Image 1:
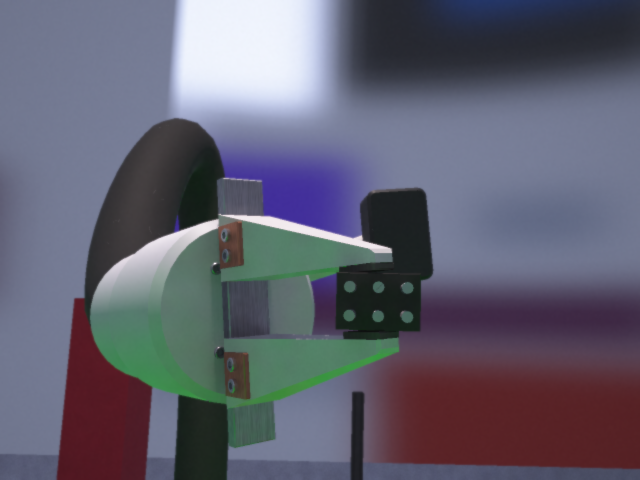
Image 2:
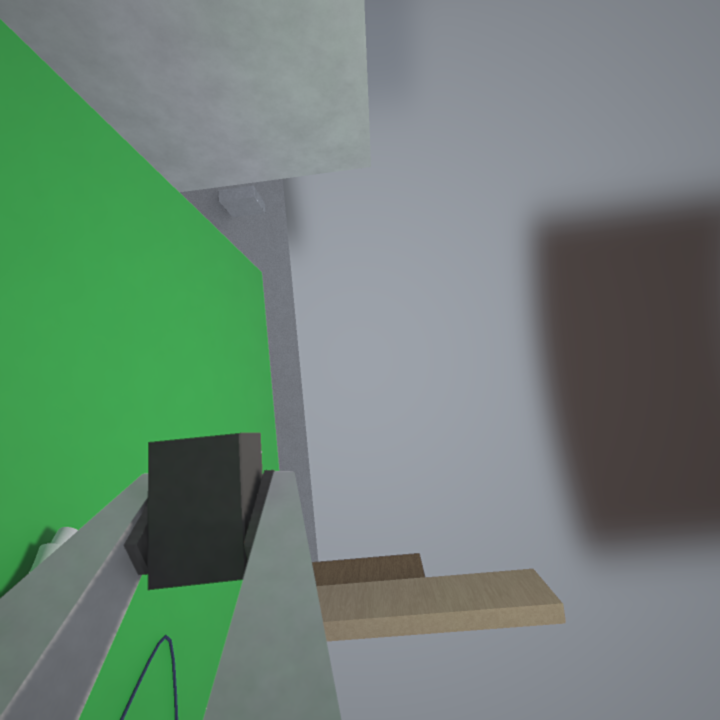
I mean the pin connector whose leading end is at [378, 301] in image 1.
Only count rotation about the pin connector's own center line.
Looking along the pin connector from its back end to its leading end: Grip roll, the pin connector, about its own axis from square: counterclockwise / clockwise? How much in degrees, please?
counterclockwise, 5 deg
